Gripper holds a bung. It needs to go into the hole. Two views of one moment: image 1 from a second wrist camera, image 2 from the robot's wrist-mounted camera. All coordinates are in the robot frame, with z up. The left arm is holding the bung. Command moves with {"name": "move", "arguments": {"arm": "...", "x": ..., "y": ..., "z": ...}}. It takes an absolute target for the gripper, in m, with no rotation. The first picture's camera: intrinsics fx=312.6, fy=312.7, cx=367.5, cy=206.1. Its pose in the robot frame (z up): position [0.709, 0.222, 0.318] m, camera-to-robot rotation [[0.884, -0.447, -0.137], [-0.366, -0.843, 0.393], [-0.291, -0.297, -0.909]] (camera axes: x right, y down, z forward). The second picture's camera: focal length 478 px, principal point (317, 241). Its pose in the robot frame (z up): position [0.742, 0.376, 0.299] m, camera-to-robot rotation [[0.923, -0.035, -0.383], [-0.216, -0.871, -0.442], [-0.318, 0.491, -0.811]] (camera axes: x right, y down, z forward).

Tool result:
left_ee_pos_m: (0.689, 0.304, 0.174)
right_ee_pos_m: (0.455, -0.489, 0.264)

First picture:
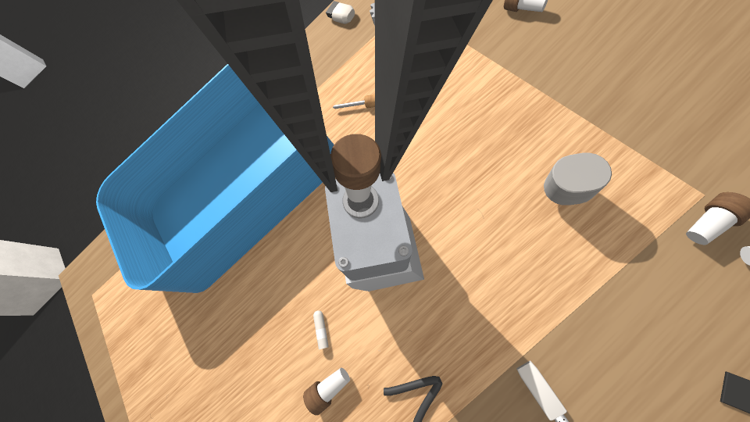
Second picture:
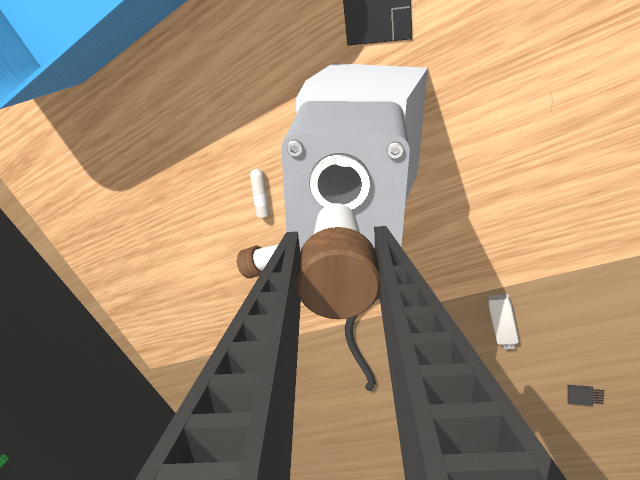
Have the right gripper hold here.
{"name": "move", "arguments": {"arm": "right", "x": 0.455, "y": -0.489, "z": 0.264}}

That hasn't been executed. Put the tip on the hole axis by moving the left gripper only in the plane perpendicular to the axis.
{"name": "move", "arguments": {"arm": "left", "x": 0.690, "y": 0.308, "z": 0.174}}
